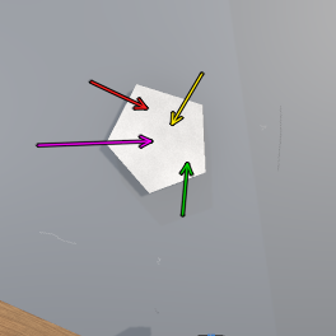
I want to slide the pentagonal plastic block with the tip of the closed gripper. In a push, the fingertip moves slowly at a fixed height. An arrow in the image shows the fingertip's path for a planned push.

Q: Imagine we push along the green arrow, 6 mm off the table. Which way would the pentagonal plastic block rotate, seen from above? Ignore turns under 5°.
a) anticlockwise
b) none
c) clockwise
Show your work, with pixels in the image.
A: The push goes from (182, 215) to (187, 163).
In the image, it goes mostly up.
The center of mass is at (161, 140).
The push's line passes right of the center of mass.
Pushing up, right of the center of mass, turns it counterclockwise.
Answer: a
